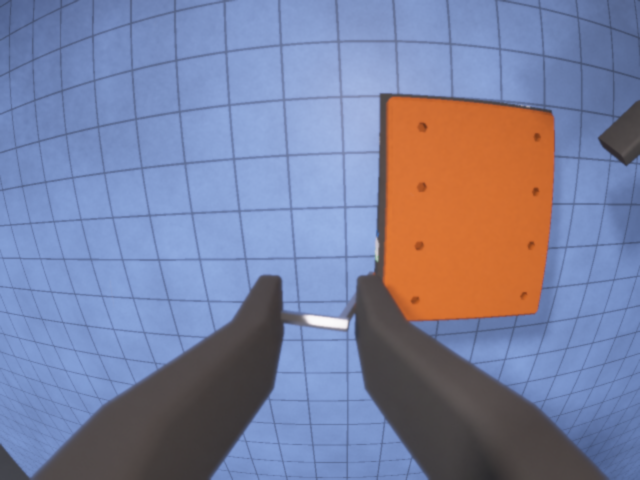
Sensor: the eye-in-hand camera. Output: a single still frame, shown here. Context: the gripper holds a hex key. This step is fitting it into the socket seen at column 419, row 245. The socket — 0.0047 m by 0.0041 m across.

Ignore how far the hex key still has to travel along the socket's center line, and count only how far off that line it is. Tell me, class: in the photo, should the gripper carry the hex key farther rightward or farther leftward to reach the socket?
It should carry it farther rightward.
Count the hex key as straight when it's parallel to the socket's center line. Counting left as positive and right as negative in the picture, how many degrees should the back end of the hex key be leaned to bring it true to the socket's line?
-15.1°
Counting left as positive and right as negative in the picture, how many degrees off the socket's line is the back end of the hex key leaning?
15.1°
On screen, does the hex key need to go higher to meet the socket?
Yes
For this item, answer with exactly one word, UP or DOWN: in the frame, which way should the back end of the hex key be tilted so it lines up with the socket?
DOWN
